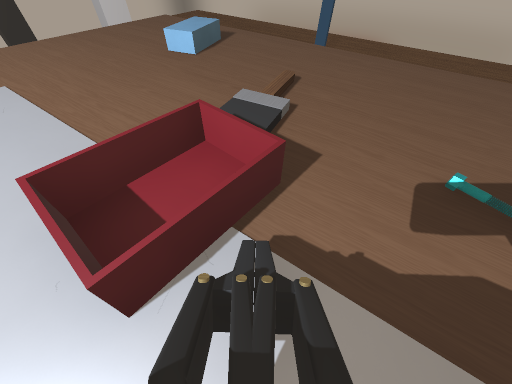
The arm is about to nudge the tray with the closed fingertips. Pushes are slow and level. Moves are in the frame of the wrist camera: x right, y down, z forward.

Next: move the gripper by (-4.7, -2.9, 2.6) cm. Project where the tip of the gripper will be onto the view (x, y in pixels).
(189, 204)

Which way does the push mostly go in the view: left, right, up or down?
left

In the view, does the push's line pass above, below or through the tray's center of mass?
Through it

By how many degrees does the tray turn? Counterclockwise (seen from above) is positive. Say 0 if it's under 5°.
0
